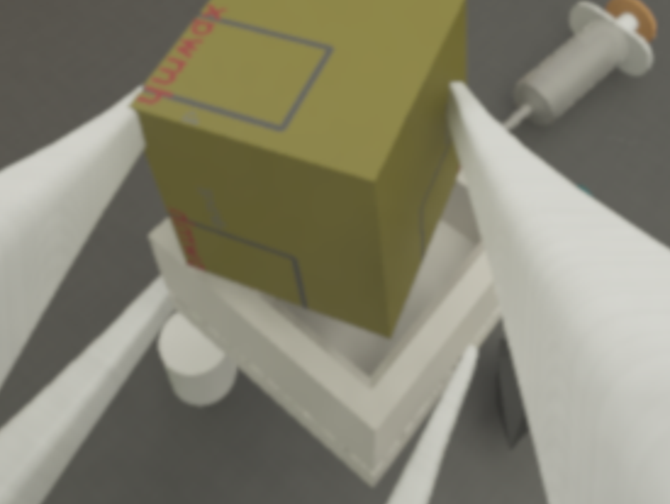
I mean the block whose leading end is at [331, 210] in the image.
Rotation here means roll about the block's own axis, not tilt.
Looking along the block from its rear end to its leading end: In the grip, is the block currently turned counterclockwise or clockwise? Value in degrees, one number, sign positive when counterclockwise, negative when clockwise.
-22.8

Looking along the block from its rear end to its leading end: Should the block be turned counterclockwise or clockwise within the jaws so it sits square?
counterclockwise
